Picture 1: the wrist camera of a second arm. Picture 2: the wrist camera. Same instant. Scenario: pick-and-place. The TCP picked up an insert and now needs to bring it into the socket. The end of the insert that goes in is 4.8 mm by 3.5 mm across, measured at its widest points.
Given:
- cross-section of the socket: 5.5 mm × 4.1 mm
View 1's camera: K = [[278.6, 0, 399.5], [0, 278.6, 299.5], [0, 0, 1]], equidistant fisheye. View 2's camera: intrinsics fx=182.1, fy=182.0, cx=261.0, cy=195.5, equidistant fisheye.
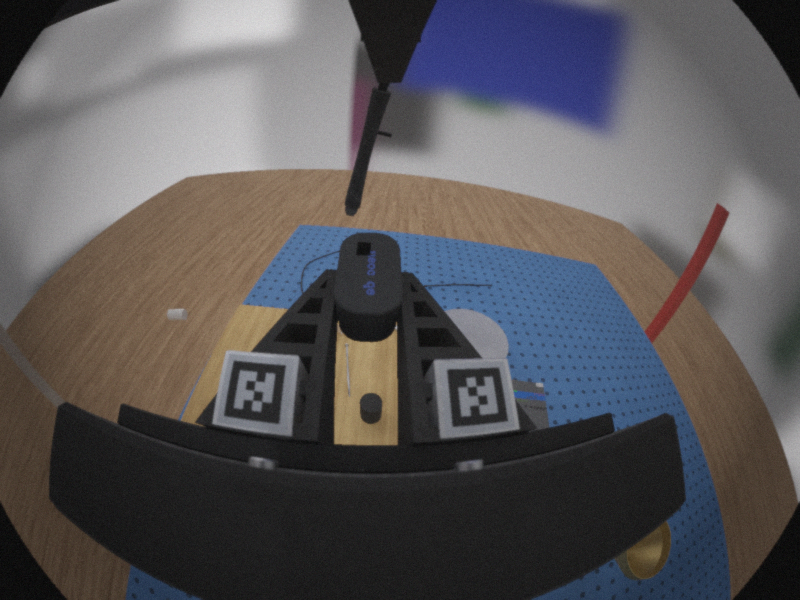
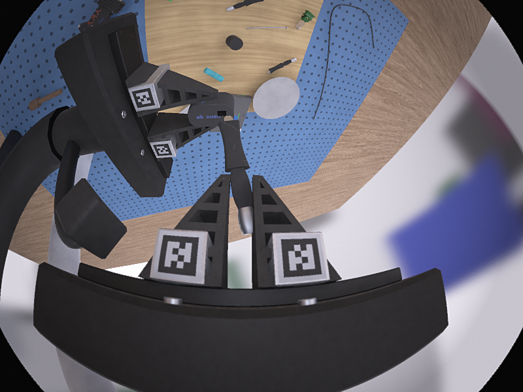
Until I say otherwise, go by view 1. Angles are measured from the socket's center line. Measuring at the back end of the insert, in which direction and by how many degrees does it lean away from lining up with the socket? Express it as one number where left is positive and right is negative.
-11°
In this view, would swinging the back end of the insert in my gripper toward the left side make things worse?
No
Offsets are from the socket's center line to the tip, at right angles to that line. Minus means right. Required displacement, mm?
-3.9 mm
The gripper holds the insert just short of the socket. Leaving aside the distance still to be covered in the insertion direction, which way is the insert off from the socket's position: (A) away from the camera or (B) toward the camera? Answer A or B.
A
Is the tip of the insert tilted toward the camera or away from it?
toward
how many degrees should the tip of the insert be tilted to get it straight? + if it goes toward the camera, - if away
-8°
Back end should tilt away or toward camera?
toward
